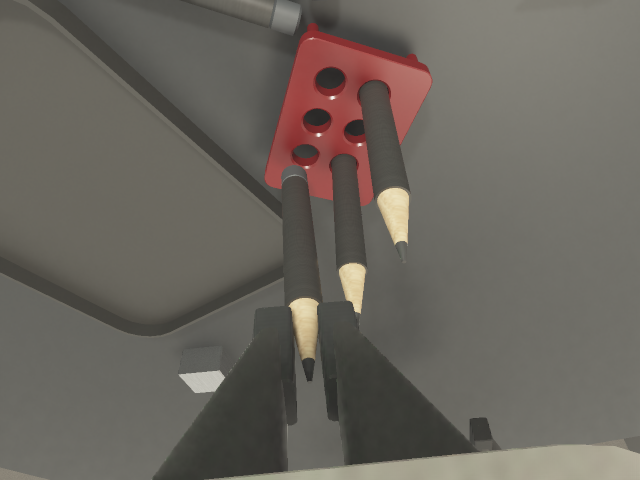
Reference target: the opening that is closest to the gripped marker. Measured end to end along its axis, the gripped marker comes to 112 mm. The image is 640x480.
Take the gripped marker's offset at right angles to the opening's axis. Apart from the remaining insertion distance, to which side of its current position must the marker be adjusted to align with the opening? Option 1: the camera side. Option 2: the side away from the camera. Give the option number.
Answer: 1
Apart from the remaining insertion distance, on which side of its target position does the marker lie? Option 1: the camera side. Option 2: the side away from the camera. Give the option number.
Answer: 2
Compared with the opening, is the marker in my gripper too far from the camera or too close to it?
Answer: It's too far from the camera.
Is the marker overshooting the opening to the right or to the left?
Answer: left
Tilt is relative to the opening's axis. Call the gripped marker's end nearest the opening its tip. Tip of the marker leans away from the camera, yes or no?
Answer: Yes
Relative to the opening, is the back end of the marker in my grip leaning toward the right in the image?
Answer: Yes
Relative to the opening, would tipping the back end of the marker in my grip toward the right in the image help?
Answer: No
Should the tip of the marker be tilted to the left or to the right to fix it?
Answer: The tip should be tilted to the right.
